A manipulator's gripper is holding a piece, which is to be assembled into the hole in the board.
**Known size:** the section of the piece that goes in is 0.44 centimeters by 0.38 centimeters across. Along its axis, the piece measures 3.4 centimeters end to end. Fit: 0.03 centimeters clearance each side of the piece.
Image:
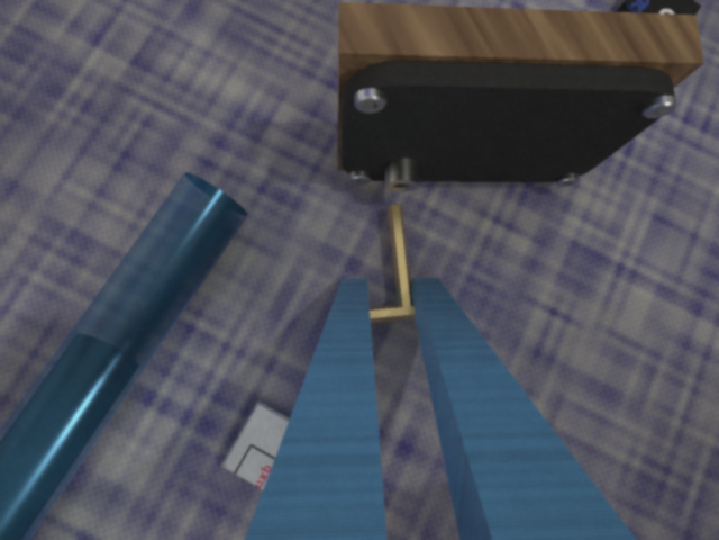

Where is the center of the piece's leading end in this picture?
(394,205)
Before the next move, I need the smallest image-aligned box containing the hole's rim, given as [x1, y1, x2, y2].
[393, 183, 410, 189]
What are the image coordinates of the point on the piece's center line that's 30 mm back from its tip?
(405,306)
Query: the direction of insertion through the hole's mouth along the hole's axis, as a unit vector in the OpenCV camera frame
[-0.02, -0.98, 0.18]
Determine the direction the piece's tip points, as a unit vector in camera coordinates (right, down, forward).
[-0.10, -0.98, 0.17]
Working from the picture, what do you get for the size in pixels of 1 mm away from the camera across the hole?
1.3
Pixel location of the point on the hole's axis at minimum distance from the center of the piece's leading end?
(402,191)
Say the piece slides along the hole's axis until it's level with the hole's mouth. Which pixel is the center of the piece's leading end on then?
(394,200)
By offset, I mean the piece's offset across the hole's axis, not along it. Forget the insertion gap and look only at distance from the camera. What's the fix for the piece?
Move it toward the camera.
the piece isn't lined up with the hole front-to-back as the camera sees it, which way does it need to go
forward, toward the camera
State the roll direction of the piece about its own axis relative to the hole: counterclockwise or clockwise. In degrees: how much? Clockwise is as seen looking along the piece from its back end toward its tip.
Hard to tell from this view: somewhere between 2° clockwise and 34° counterclockwise. I'd look again from closer, or from another side.
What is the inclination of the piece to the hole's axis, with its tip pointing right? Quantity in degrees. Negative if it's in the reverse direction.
-5
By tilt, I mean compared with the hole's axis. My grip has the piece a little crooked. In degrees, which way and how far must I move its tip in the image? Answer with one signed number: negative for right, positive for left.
-5°
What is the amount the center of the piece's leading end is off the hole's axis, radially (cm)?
1.19 cm
